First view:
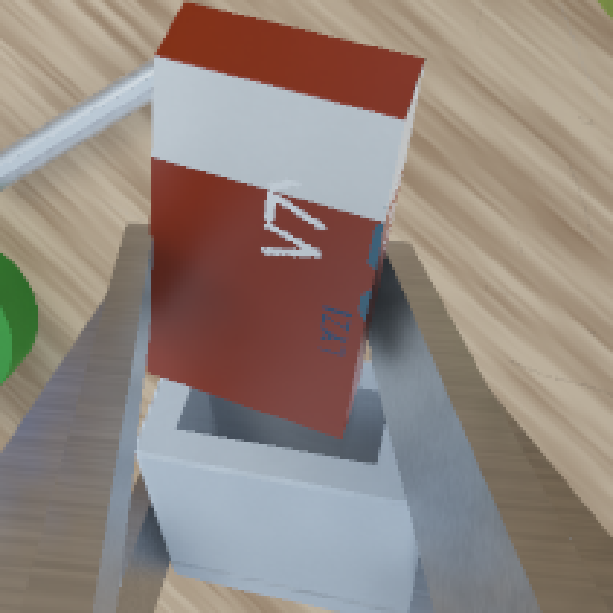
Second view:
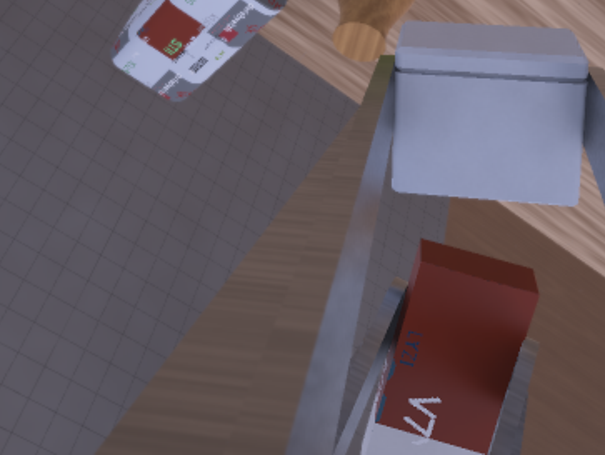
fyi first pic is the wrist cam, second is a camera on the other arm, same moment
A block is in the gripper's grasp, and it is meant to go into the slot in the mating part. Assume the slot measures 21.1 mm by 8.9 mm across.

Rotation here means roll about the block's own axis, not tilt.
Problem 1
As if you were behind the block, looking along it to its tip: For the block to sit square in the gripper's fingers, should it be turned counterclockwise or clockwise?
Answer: counterclockwise
